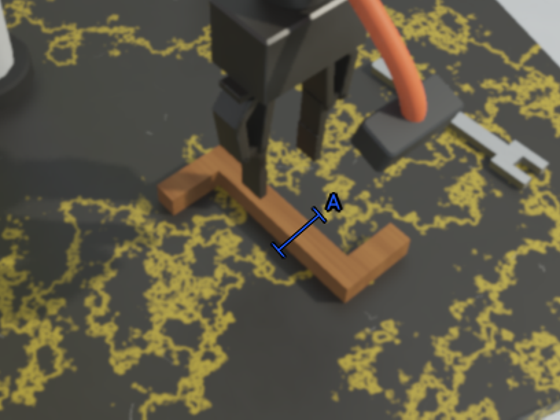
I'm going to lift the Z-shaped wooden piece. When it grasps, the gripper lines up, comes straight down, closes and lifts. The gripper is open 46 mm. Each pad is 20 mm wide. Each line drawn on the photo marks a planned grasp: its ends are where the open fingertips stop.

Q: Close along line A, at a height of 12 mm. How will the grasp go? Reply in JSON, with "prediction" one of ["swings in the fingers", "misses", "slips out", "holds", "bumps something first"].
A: {"prediction": "holds"}
